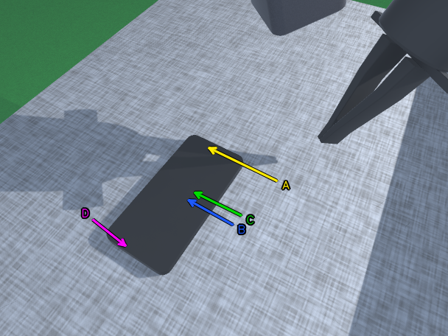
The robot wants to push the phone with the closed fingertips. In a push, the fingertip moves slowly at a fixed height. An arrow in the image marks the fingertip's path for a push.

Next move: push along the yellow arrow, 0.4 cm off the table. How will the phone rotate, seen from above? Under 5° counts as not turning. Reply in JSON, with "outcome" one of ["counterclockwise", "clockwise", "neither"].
{"outcome": "counterclockwise"}
